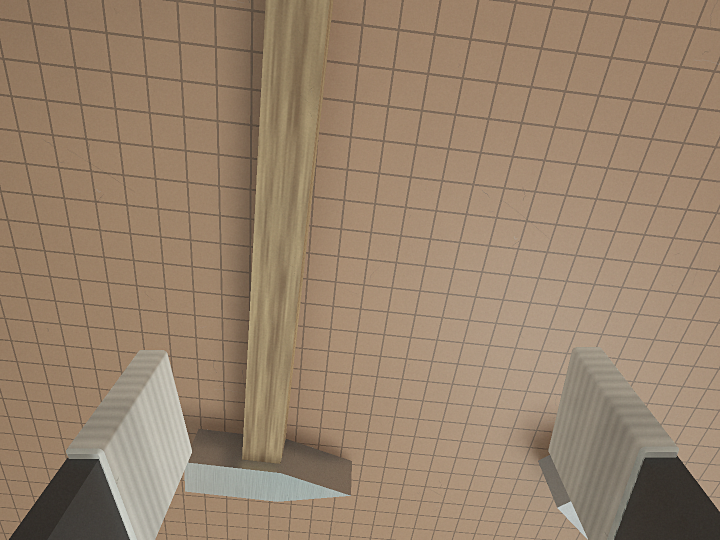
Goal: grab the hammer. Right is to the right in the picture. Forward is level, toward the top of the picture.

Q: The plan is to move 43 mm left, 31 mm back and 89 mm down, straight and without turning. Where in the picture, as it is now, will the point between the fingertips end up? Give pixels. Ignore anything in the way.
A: (257, 303)

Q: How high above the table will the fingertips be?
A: 17 mm

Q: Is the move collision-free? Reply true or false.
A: true
